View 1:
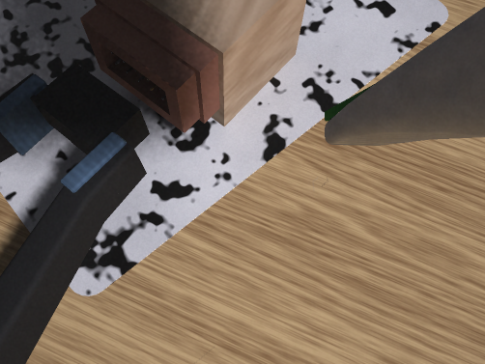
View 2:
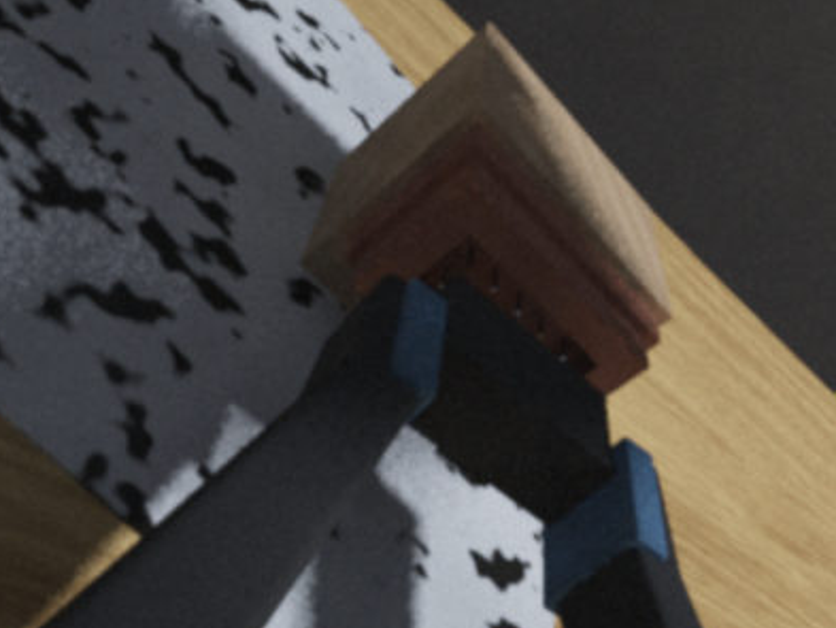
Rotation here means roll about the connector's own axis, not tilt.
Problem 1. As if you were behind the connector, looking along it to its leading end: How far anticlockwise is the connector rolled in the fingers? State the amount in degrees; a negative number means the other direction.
-3
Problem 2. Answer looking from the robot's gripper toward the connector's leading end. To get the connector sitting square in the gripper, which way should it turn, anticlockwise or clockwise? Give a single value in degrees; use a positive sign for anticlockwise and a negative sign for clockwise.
+3
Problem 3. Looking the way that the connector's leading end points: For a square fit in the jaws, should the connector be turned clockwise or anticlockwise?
anticlockwise
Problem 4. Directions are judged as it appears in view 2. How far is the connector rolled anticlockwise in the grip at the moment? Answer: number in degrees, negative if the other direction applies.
-3
